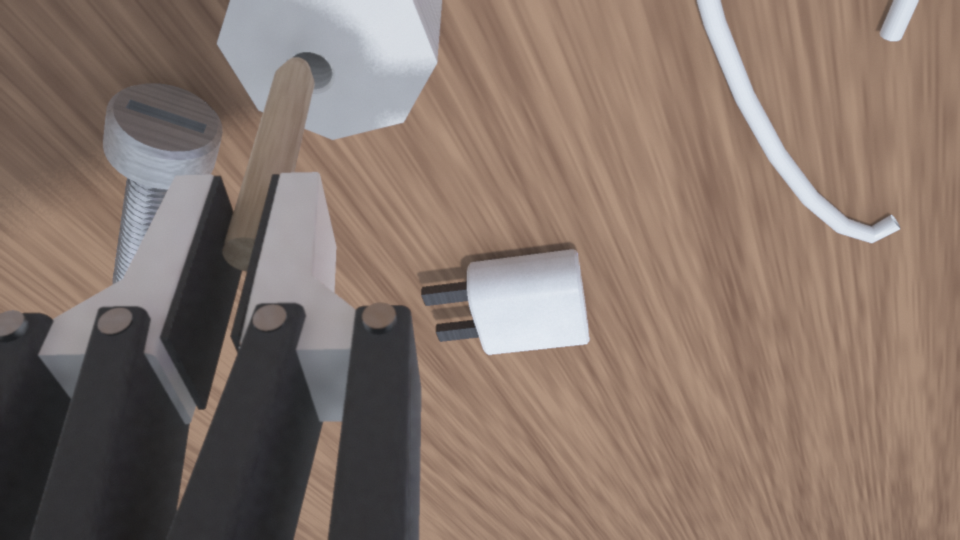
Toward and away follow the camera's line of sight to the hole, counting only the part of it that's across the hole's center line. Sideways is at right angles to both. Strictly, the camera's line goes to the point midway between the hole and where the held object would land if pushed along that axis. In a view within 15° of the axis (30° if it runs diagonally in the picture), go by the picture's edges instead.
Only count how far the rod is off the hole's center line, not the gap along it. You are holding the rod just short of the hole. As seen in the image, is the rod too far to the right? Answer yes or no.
No

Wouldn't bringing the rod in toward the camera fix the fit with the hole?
No
